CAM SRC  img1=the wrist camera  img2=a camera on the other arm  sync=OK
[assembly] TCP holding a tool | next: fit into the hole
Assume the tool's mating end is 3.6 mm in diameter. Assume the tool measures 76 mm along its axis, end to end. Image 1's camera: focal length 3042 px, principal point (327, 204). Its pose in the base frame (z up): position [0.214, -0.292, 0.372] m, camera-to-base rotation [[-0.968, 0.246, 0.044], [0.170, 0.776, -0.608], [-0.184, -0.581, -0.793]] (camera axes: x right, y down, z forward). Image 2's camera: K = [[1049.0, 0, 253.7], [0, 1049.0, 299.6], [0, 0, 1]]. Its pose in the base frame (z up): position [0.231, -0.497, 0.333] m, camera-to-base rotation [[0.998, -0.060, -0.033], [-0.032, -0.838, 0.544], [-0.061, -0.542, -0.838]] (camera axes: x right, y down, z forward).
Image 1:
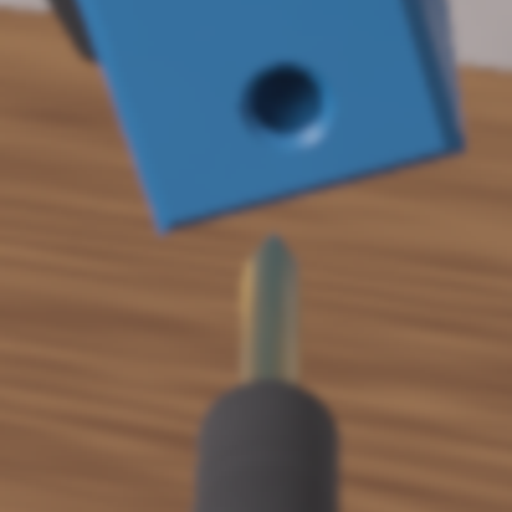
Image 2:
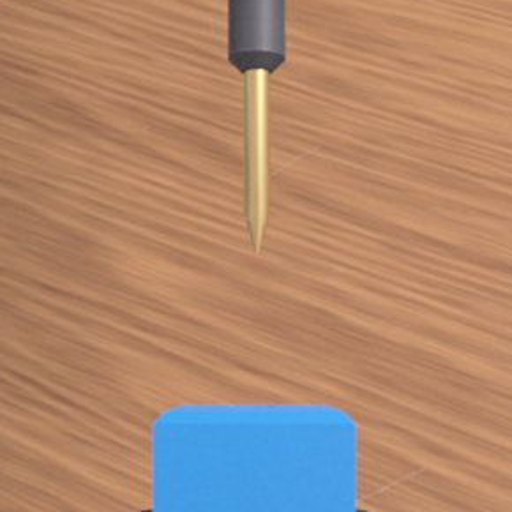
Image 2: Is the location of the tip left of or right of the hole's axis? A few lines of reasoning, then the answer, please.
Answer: Tip at (257, 252), hole at (251, 406)
Gap along the axis ≈ 21.4 mm
Pushed straight in, it lands at (257, 406)
Its miss has a component of 5.5 px right
Scale that way ≈ 7.25 px/mm
Offset = 5.5 / 7.25 = 0.8 mm
So: right

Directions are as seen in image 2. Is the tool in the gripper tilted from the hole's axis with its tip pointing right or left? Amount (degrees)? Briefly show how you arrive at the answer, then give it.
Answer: Tip at (257, 252)
30 mm back along its center line: (256, 41)
If it were straight, that would be at (256, 41)
The difference has a component of 0.2 px left
At about 7.06 px/mm, that's 0.2 / 7.06 = 0.0 mm
Its back end leans asin(0.0 / 30) = 0° that way
So: 0°
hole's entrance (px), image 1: (287, 106)
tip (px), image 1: (273, 236)
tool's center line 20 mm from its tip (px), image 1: (270, 380)
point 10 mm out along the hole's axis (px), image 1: (286, 162)
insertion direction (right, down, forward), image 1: [-0.01, -0.42, 0.91]
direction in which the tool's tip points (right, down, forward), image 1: [-0.01, -0.42, 0.91]
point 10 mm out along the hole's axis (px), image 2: (251, 334)
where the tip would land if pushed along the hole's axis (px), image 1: (276, 108)

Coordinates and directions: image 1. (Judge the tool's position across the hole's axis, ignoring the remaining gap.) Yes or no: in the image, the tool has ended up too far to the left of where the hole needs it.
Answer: Yes

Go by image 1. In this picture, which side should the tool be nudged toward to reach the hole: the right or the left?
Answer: It should be nudged toward the right.
